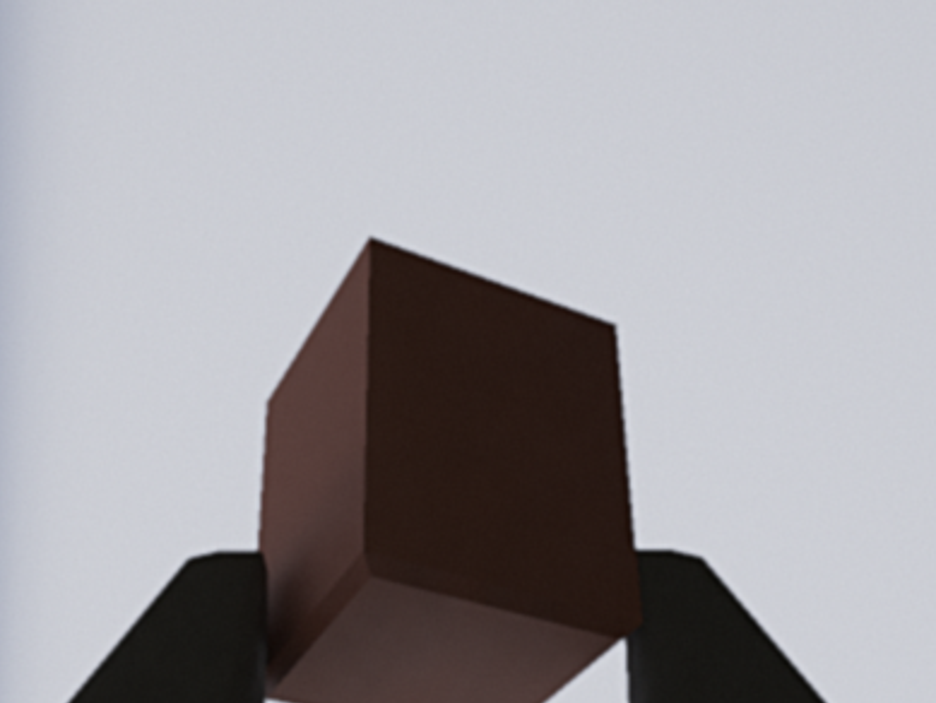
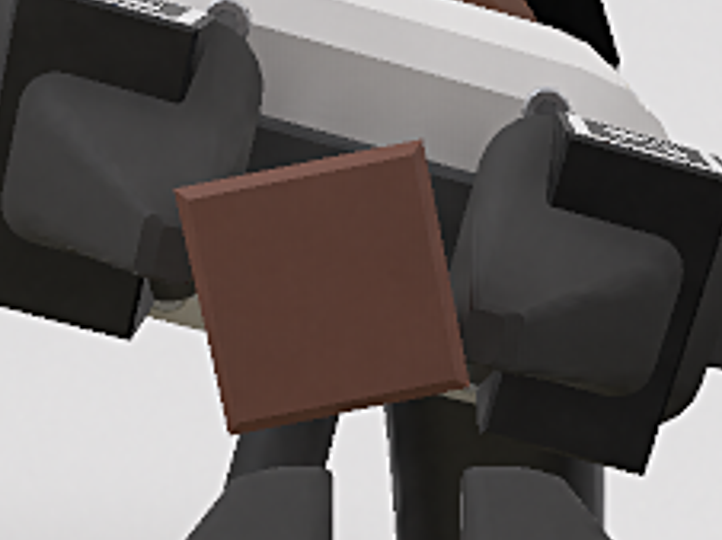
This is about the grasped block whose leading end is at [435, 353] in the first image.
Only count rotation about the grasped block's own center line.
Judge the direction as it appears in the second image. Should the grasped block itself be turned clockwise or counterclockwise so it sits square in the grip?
Clockwise
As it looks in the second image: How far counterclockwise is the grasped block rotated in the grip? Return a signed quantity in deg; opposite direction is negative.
+26
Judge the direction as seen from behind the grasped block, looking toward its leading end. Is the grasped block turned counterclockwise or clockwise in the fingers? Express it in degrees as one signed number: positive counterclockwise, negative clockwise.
-26
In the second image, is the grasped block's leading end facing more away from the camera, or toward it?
Toward
